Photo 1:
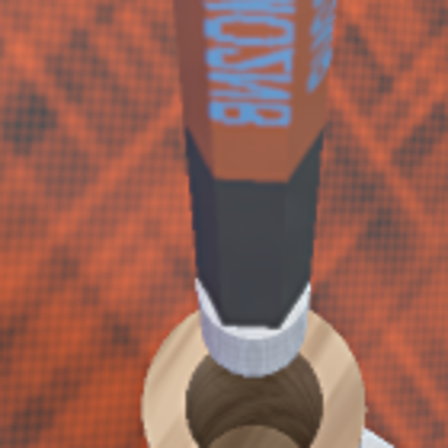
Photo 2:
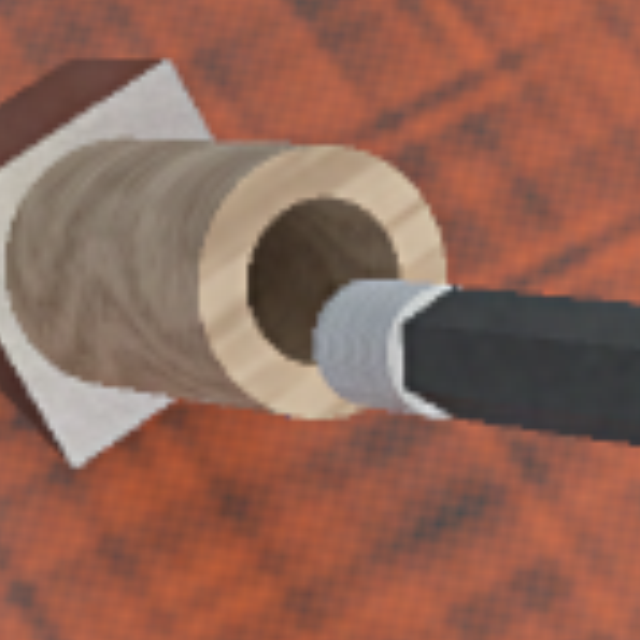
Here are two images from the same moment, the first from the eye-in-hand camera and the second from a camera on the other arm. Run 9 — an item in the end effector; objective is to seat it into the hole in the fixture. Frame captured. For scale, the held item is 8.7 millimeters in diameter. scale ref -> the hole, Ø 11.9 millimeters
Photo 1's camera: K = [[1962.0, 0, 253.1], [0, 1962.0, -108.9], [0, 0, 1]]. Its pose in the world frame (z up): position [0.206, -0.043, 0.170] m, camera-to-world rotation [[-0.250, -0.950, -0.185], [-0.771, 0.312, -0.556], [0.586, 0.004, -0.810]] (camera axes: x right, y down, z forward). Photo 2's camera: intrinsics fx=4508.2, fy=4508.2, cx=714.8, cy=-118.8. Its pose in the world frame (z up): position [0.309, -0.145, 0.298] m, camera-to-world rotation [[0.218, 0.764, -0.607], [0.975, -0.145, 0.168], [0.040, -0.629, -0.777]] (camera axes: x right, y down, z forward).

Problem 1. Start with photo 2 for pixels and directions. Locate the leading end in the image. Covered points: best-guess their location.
(365, 341)
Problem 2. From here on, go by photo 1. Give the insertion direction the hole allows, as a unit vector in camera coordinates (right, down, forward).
[0.00, 0.47, 0.88]
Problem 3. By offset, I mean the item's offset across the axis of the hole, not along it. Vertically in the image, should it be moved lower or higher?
Lower
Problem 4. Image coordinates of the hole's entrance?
(254, 404)
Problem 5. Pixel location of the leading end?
(253, 326)
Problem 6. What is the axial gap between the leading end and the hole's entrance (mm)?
10.3 mm
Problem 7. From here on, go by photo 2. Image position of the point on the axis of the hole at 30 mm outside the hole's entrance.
(522, 301)
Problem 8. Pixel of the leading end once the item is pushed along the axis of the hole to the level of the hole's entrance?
(302, 334)
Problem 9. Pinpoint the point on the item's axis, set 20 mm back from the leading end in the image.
(501, 358)
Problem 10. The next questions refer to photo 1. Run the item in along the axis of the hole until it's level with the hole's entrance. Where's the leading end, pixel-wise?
(253, 358)
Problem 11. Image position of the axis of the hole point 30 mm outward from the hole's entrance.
(254, 306)
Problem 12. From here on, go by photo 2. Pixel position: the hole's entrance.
(324, 281)
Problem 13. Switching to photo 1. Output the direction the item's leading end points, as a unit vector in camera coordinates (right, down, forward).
[0.00, 0.47, 0.88]
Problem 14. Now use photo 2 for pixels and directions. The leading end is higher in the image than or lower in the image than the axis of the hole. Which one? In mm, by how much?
lower, 3.8 mm
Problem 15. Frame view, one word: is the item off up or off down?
down
